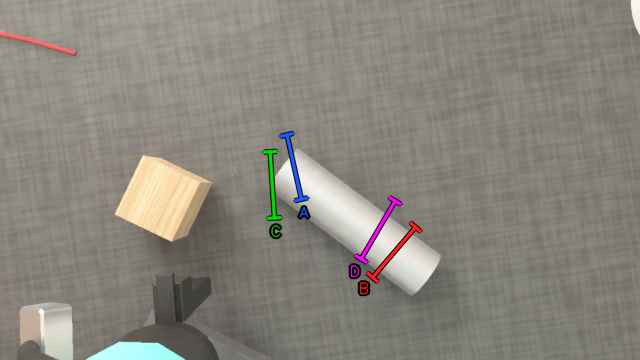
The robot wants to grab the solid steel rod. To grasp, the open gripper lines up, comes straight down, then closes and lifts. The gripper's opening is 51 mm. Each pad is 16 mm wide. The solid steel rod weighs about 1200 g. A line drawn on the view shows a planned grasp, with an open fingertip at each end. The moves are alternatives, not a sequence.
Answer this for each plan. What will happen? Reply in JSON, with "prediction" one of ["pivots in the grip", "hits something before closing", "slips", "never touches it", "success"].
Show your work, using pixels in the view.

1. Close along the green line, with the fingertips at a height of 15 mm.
Open fingertips: (270, 151) and (274, 217)
Way in: clear.
The fingers overlap it by 23 mm from their tips.
They meet a corner or a slope.
That's too steep for friction to hold.
Answer: {"prediction": "slips"}

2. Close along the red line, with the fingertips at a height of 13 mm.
Open fingertips: (372, 277) and (415, 227)
Way in: clear.
The fingers overlap it by 25 mm from their tips.
Width at the pads: 38 mm
Once gripped, the pads press on it head-on.
Weight: about 1200 g
Center of mass: (354, 221), 39 mm horizontally from the middle of where it's gripped
That's more twist than the pads can resist.
Answer: {"prediction": "pivots in the grip"}
